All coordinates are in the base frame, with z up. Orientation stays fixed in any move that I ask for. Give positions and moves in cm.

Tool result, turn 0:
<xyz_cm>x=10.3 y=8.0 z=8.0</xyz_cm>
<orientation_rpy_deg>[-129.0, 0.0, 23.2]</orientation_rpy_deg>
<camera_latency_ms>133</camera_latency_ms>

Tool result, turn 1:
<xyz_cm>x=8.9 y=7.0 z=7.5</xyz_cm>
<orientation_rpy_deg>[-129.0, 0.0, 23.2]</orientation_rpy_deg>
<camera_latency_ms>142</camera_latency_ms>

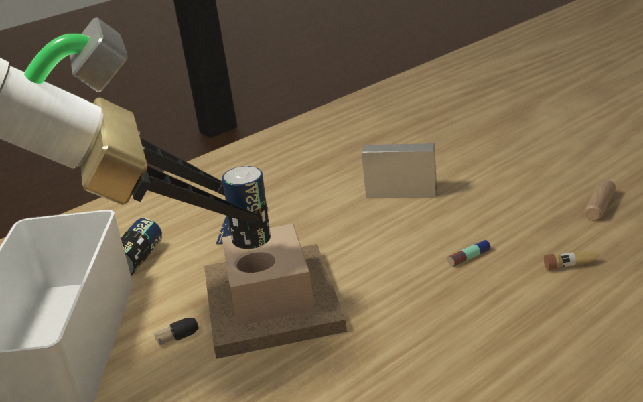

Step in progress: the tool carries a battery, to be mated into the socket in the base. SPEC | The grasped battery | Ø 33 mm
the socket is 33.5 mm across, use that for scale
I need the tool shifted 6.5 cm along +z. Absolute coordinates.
x=8.9 y=7.0 z=14.0
